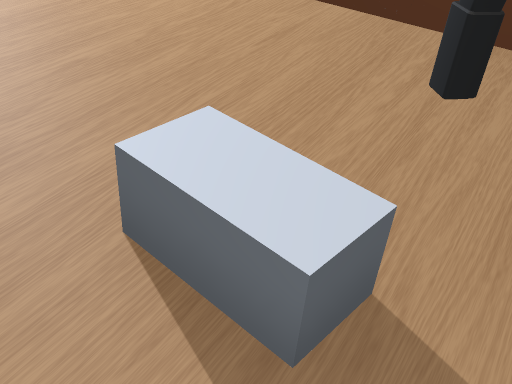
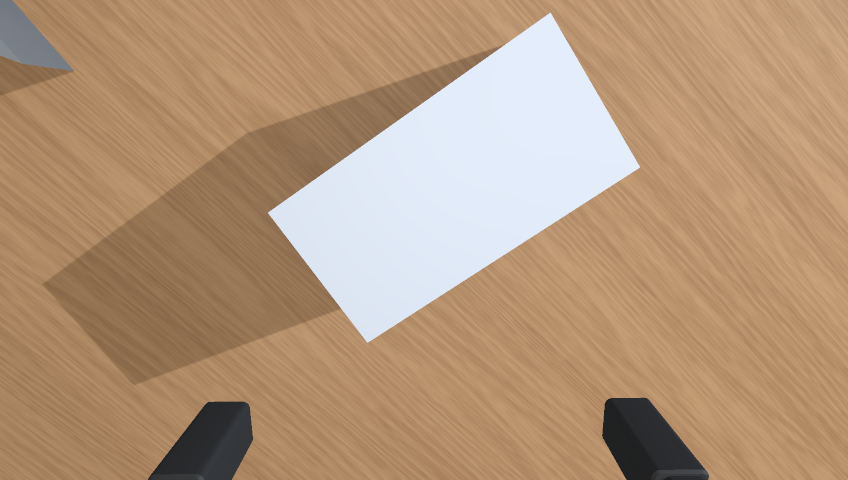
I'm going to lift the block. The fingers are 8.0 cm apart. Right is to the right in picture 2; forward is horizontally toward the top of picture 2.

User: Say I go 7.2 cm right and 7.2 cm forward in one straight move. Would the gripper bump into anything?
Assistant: No
